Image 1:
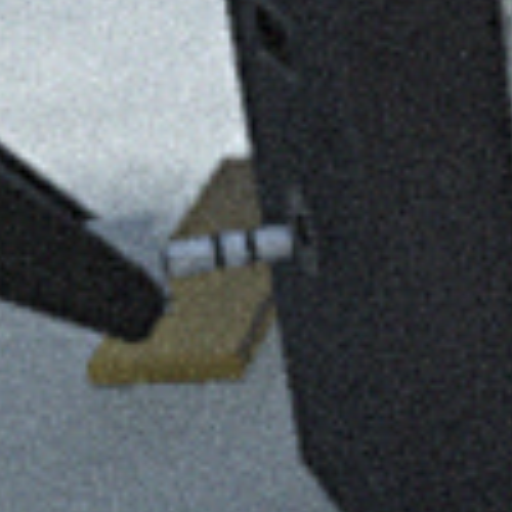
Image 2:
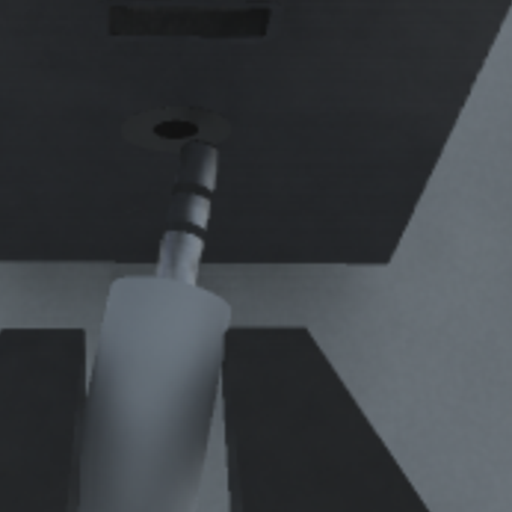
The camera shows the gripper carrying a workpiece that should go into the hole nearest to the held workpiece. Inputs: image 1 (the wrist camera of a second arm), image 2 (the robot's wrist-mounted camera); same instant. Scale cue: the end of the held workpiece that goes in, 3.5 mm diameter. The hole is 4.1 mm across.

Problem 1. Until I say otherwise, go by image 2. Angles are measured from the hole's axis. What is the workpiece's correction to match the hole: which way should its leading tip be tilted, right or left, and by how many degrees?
Left, 12 degrees

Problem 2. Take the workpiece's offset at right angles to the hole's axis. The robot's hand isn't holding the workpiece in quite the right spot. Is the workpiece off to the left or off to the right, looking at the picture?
It's off to the right.

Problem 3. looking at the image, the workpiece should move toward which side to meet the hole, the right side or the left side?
the left side
